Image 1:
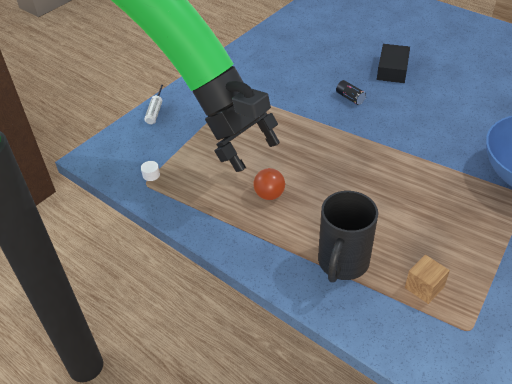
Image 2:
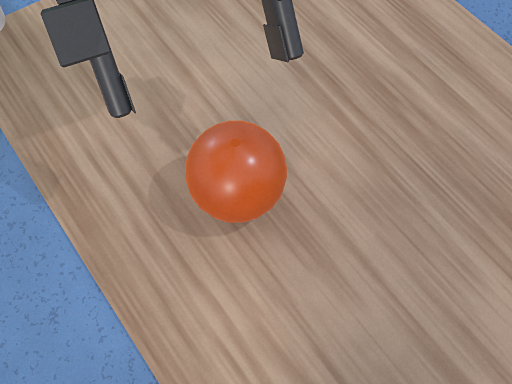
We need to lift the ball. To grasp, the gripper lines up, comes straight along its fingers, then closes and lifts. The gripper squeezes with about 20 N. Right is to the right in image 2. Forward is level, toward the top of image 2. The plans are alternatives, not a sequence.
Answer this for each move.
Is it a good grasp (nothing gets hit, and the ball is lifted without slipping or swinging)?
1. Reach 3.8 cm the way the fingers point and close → No
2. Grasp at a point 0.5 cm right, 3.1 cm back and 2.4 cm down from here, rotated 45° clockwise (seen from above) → No
